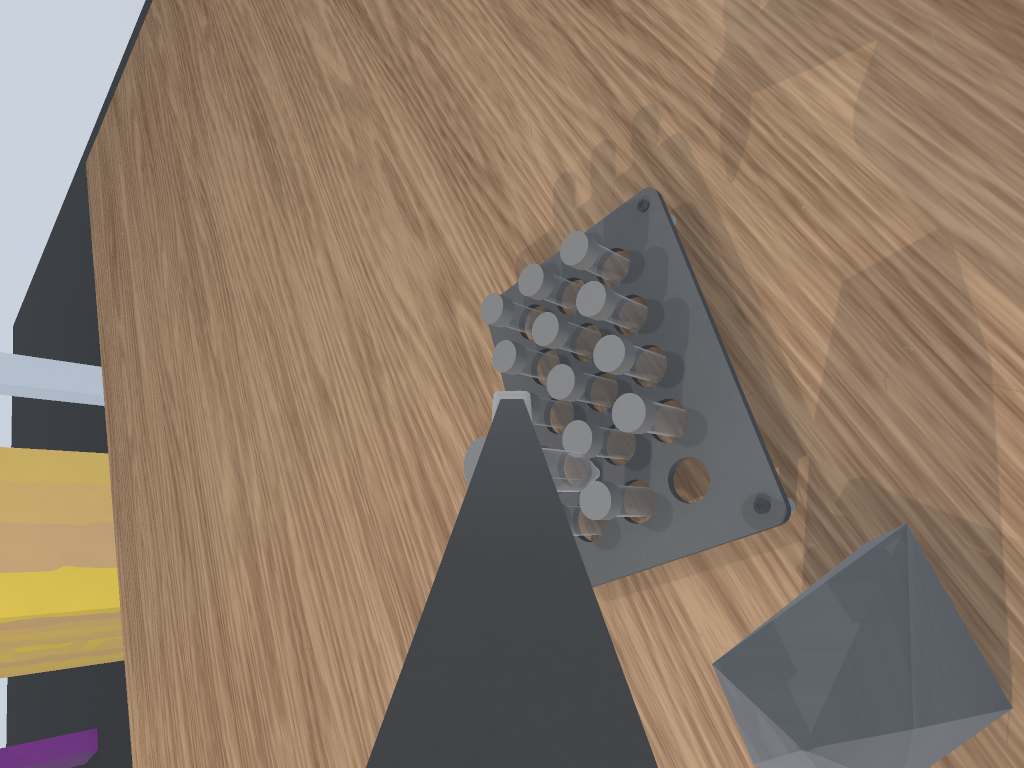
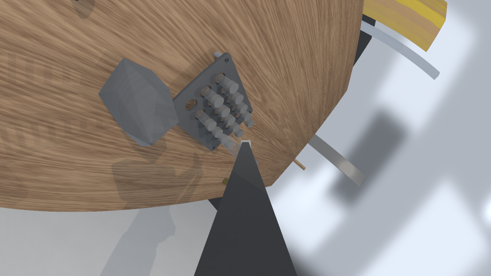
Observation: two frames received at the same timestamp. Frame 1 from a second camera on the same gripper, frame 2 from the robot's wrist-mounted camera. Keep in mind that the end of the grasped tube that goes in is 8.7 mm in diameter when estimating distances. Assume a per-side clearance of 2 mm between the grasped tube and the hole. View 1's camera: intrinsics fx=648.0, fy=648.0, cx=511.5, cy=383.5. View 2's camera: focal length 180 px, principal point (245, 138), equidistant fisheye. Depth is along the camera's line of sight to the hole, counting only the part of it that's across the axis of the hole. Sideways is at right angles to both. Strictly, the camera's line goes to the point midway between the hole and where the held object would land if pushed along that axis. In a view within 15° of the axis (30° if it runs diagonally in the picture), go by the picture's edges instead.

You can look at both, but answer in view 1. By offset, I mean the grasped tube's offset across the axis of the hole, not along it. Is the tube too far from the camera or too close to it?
Too close to the camera, by 1 mm.
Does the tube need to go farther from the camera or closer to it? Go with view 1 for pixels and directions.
Farther from the camera, by 1 mm.
